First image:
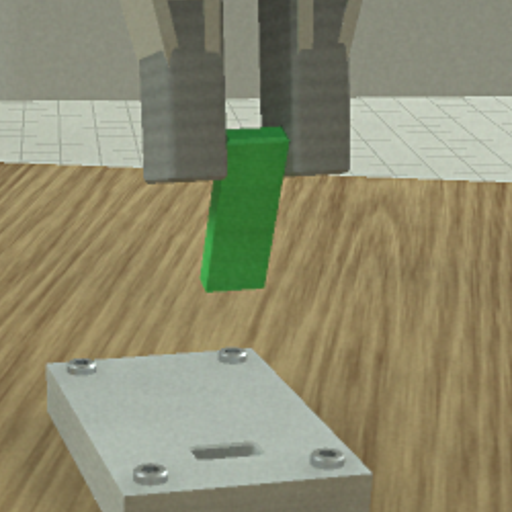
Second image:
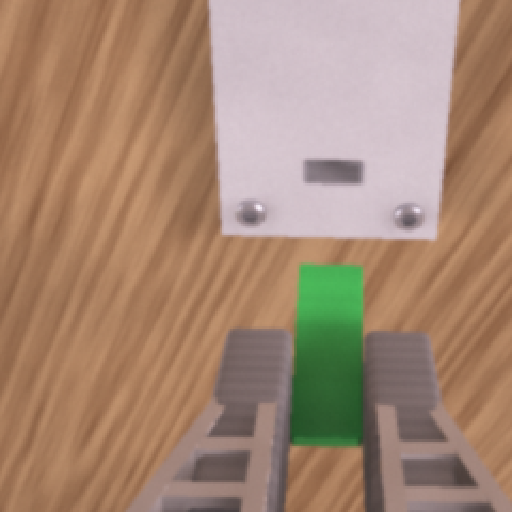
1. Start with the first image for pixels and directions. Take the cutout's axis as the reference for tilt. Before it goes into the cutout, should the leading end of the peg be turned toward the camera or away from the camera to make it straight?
toward
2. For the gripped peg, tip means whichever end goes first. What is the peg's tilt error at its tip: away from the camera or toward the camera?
The tip is off by 19° away from the camera.
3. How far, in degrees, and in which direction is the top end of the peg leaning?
5° to the right
